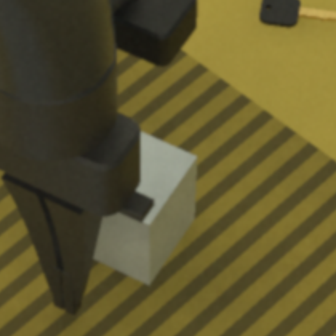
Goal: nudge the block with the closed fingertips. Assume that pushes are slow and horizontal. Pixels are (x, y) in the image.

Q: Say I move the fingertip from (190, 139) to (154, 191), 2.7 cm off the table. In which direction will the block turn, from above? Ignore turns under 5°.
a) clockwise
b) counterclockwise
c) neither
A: c
